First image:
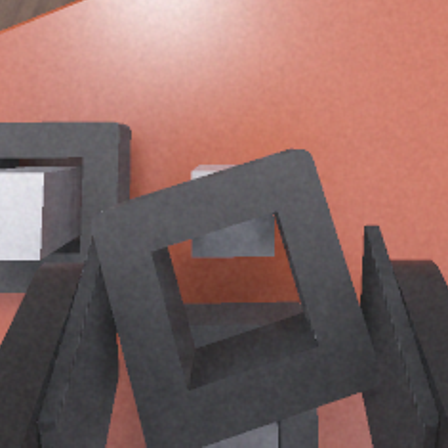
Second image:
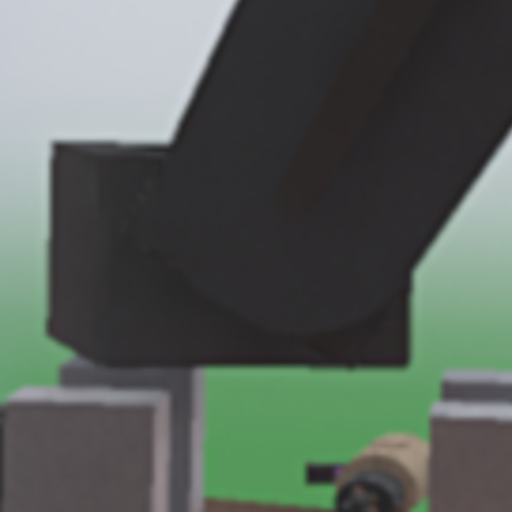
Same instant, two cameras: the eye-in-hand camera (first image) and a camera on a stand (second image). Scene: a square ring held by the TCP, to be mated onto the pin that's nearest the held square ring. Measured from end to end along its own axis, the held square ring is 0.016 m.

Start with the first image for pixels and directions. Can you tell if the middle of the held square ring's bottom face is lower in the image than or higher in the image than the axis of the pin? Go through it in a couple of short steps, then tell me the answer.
Leading end at (233, 272), pin at (232, 213)
Gap along the axis ≈ 1.0 mm
Pushed straight on, it lands at (233, 271)
Its miss has a component of 58.1 px toward the bottom of the picture
Scale that way ≈ 8.36 px/mm
Offset = 58.1 / 8.36 = 6.9 mm
Final answer: lower
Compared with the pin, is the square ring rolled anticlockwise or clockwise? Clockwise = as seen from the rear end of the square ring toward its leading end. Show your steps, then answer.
Across its leading end, its midline runs from (138, 304) to (326, 242)
Matched to the pin, that would run from (134, 274) to (331, 271)
So it's rolled about 16° anticlockwise
Final answer: anticlockwise
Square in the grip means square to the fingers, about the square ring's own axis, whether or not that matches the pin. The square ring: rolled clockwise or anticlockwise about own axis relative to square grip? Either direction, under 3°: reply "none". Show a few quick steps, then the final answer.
Across its leading end, its midline runs from (138, 304) to (326, 242)
Square in the fingers, that would run from (134, 274) to (331, 271)
So it's rolled about 17° anticlockwise
Final answer: anticlockwise
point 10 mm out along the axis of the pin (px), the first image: (234, 221)
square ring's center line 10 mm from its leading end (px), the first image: (233, 288)
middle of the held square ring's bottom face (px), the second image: (222, 353)
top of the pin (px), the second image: (133, 362)
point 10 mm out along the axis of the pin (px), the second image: (136, 234)
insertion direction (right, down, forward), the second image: [-0.02, 1.00, 0.04]
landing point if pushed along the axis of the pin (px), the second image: (222, 366)
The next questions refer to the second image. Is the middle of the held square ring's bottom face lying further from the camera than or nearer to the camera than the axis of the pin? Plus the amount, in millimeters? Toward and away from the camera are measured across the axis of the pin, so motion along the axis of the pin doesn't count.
0.6 mm nearer
